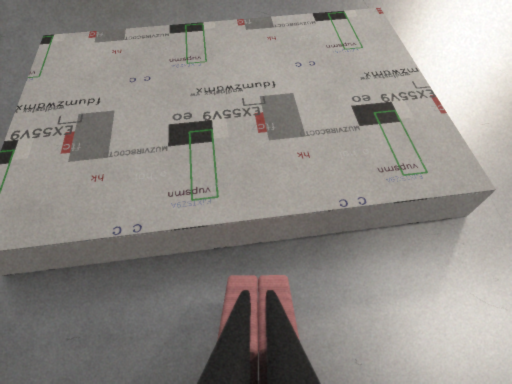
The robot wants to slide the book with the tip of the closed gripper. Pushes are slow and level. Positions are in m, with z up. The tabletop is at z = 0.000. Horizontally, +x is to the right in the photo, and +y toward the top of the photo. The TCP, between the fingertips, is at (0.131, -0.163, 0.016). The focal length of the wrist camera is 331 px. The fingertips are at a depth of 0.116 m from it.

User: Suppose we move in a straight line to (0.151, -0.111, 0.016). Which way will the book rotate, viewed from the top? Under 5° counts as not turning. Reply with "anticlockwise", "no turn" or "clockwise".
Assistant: anticlockwise
